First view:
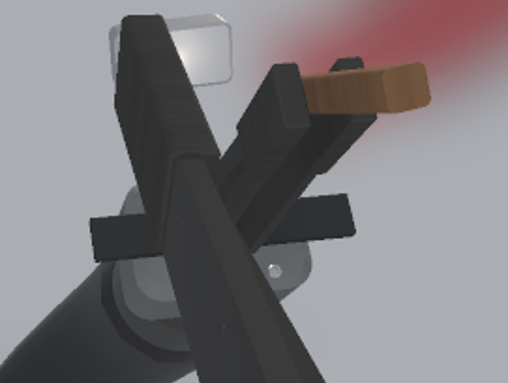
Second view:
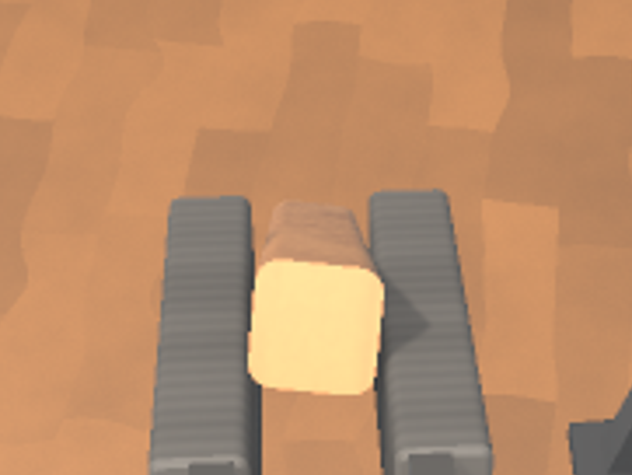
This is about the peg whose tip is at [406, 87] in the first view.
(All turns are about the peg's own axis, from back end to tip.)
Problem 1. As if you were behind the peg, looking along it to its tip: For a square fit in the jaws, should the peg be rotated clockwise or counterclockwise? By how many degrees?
counterclockwise, 8°
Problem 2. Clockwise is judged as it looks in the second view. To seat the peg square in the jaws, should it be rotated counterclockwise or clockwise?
counterclockwise
